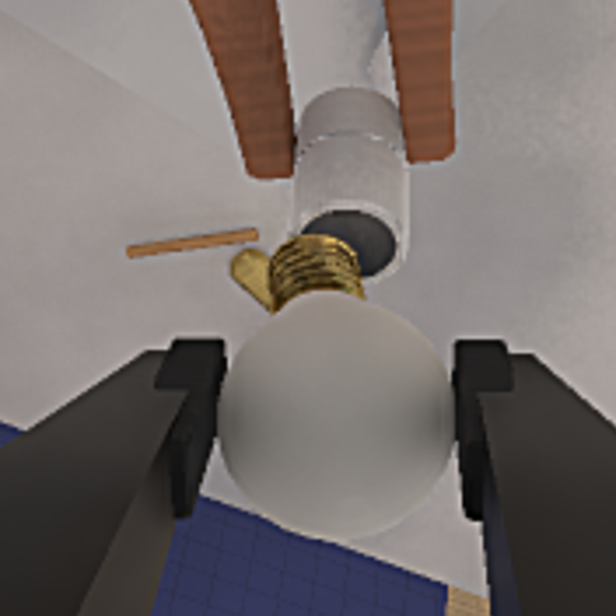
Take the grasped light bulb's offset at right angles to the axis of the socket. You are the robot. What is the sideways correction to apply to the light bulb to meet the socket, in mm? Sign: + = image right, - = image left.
+4.3 mm
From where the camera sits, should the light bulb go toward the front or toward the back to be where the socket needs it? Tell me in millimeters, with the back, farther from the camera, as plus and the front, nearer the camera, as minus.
-3.1 mm
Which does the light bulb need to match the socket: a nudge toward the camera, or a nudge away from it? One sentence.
It needs a nudge toward the camera.
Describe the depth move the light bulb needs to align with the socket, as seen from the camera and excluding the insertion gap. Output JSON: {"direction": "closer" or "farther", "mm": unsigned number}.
{"direction": "closer", "mm": 3.1}
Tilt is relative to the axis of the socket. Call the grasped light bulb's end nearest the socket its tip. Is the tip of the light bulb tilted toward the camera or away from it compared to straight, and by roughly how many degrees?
Away from the camera, 8°
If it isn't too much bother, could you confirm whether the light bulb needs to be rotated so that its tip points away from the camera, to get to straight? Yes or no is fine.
No
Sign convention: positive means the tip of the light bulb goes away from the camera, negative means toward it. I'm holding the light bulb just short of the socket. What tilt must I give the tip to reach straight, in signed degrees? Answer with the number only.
-8
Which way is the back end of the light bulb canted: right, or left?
It's canted right.
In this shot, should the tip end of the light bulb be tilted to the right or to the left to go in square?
It should be tilted to the right.
